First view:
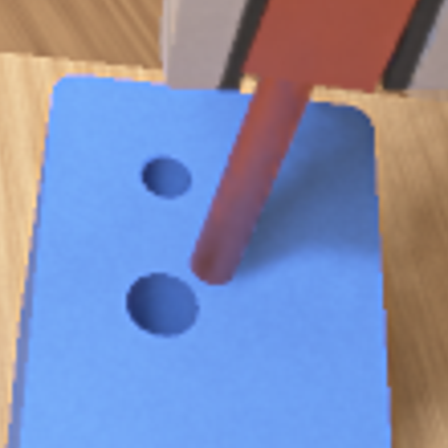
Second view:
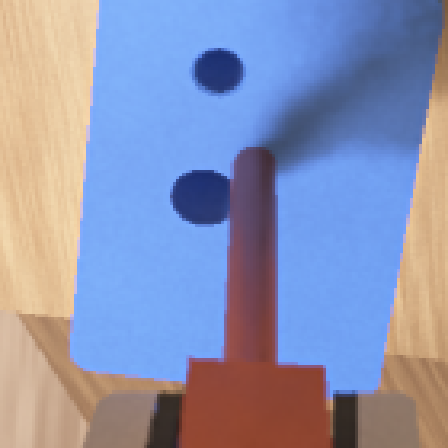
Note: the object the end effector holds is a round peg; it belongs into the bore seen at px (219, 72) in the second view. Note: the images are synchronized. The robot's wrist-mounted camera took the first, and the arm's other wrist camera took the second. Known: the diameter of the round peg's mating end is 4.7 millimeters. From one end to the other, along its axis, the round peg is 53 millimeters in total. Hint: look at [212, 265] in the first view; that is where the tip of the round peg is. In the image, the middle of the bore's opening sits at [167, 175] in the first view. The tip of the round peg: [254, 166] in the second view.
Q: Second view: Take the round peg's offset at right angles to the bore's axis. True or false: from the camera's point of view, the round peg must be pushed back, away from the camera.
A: False
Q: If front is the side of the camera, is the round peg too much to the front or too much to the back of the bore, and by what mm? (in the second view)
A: Too much to the back, 10.2 mm.
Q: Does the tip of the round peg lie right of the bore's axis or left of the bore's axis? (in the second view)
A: right
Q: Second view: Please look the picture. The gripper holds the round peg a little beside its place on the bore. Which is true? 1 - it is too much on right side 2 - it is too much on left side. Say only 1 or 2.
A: 1
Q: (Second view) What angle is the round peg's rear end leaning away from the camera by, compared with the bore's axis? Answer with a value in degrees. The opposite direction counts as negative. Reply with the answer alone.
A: -4
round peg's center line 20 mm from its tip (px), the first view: [263, 141]
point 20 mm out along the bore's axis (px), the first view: [196, 57]
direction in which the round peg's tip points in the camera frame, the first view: [-0.08, 0.67, 0.74]
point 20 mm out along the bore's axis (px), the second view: [193, 202]
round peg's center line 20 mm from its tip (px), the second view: [252, 296]
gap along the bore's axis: 0.4 mm
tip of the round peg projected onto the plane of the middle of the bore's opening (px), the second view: [254, 164]
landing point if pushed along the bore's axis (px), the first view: [212, 267]
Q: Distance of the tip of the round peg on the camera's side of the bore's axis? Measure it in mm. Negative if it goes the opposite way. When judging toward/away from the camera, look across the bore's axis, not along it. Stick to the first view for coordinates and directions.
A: +9.2
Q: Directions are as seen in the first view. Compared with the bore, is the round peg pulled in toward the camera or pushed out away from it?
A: Pulled in
